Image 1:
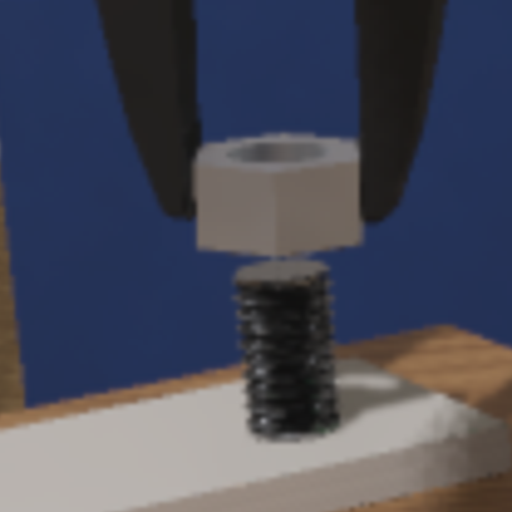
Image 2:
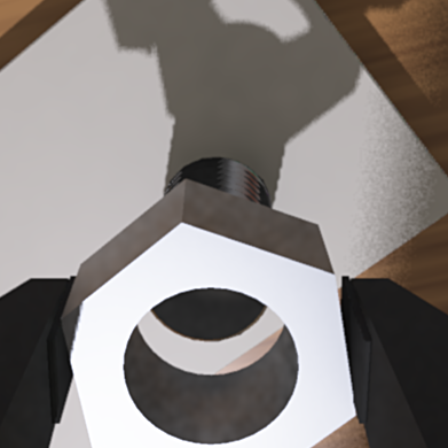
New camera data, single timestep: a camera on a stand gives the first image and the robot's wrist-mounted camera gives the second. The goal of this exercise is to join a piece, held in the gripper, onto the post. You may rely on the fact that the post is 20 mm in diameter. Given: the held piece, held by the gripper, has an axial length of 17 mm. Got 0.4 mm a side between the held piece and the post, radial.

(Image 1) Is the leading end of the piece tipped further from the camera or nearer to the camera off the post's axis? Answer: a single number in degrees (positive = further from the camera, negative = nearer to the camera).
1.0
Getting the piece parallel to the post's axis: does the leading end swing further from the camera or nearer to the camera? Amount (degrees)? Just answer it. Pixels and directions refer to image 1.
1.0° nearer
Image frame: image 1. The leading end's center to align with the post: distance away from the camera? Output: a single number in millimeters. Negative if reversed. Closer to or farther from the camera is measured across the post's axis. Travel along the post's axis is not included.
0.6
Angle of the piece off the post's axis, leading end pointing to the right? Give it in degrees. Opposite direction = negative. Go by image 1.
-2.6
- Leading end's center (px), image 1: (282, 236)
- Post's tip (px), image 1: (281, 270)
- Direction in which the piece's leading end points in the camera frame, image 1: [0.02, 0.97, 0.26]
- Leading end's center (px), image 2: (210, 306)
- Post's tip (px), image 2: (206, 282)
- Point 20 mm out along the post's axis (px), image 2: (198, 348)
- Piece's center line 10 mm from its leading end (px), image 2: (210, 340)
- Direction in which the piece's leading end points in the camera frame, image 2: [0.00, -0.31, 0.95]
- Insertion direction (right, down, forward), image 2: [0.05, -0.30, 0.95]
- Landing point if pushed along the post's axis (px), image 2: (213, 285)
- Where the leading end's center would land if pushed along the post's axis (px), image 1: (285, 270)
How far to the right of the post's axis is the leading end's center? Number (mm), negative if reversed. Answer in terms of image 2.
1.0
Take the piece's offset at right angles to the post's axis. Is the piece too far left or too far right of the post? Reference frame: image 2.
right
